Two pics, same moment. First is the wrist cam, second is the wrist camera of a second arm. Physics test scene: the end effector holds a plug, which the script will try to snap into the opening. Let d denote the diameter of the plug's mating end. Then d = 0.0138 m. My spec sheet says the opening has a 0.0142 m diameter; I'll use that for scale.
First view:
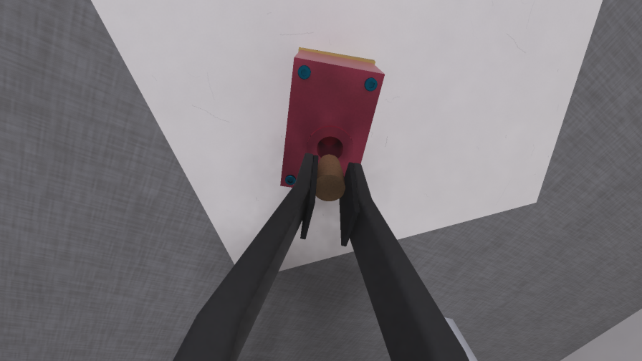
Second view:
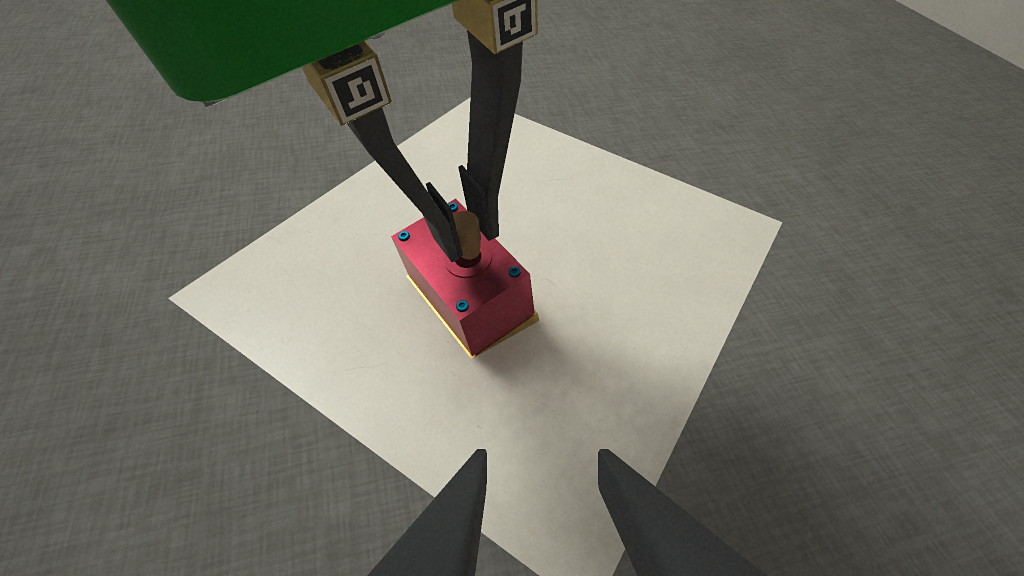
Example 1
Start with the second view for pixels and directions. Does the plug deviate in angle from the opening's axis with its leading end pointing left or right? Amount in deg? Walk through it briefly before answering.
Leading end at x=469, y=250
20 mm back along its center line: x=464, y=226
If it were straight, that would be at x=462, y=224
The difference has a component of 0.9 px right
At about 2.15 px/mm, that's 0.9 / 2.15 = 0.4 mm
Its back end leans asin(0.4 / 20) = 1° that way, so its leading end points left
Answer: 1° left

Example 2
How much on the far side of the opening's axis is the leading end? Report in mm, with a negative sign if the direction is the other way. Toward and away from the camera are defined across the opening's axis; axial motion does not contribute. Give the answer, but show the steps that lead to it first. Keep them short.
The second view: leading end at x=469, y=250, opening at x=467, y=257
The first view: leading end at x=329, y=163, opening at x=330, y=149
Let g be the gap along the axis, d the offset away from the second view's camera, and s the offset to the right in the second view
s ≈ 1.7 mm
In the second view it looks 2.7 mm out along the axis: 0.63 g + 0.77 d = 2.7
In the first view it looks 7.3 mm out along the axis: 0.4 g - 0.76 d + 0.51 s = 7.3
Solving: g = 8.9 mm, d = -3.8 mm
Answer: -3.8

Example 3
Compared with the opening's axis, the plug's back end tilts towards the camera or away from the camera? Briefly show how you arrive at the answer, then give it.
If it were straight, the plug would be seen about 40° from end-on
It's seen about 36° from end-on
Its back end leans 40 - 36 = 4° towards the camera, so its leading end points away from the camera
Answer: Towards

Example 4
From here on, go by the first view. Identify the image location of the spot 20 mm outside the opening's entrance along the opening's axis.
x=330, y=166

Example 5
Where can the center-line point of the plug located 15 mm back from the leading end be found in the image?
x=328, y=179

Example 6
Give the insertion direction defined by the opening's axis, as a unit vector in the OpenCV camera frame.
[0.01, -0.50, 0.86]

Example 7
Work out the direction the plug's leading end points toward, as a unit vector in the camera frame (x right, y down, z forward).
[0.02, -0.56, 0.83]

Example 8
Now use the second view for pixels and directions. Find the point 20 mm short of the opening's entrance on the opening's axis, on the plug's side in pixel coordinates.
x=460, y=231

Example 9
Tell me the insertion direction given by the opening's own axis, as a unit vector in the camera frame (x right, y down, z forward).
[0.10, 0.56, 0.82]

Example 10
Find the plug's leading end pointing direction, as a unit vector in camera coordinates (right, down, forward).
[0.06, 0.52, 0.85]

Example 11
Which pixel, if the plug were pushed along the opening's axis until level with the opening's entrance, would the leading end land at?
x=472, y=261

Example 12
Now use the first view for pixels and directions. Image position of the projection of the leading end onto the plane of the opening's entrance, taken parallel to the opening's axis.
x=328, y=156

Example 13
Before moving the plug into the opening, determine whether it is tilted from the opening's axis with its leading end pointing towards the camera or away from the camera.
Towards
